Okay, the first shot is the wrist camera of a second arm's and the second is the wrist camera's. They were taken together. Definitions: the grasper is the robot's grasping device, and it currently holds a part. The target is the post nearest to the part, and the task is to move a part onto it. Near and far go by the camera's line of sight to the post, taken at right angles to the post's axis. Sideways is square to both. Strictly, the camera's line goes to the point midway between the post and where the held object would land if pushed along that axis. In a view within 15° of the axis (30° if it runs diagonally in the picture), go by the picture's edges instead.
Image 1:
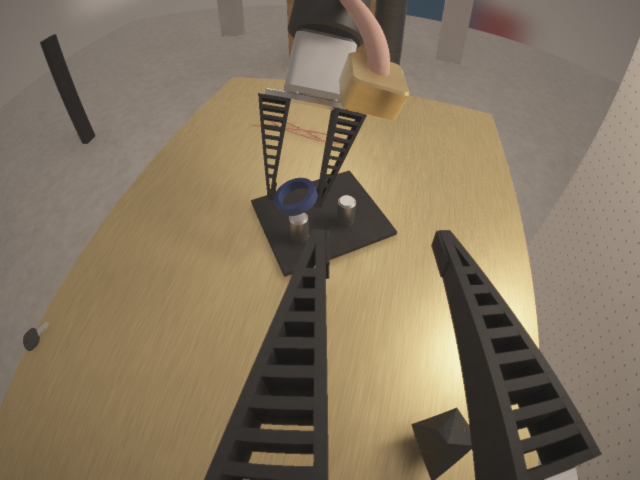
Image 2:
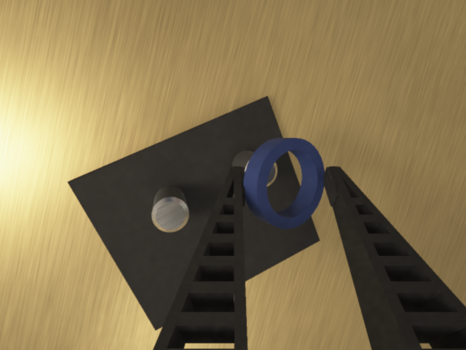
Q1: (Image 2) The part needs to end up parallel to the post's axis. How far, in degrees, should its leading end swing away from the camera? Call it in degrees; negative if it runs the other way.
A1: 16
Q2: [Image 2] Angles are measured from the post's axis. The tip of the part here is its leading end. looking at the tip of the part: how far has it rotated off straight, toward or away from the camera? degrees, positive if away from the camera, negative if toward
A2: -16°
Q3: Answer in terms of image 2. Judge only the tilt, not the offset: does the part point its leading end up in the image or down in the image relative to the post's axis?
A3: Down
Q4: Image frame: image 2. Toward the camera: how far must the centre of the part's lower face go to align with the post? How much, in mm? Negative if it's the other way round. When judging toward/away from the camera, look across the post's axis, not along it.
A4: 0.5
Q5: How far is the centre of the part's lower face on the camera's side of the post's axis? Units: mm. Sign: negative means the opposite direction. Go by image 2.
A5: -0.5
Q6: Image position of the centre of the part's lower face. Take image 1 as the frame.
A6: (297, 199)
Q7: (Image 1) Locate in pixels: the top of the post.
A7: (298, 216)
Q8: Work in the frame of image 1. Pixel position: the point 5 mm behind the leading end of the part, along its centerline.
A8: (295, 196)
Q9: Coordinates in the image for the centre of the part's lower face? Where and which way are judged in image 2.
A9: (278, 180)
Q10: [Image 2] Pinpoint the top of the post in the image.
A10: (262, 171)
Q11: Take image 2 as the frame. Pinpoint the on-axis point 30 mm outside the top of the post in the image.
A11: (287, 181)
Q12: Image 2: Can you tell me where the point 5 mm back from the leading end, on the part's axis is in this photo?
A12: (286, 182)
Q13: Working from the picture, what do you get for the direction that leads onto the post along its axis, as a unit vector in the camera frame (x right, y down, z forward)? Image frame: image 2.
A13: [-0.24, -0.15, 0.96]
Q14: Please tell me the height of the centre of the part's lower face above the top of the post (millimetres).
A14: 21.0 mm
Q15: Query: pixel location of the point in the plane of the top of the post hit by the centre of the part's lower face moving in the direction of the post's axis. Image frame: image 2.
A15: (262, 174)
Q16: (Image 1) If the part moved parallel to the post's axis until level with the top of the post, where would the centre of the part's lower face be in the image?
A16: (298, 215)
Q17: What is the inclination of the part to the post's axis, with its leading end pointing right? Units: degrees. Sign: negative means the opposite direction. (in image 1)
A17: 17
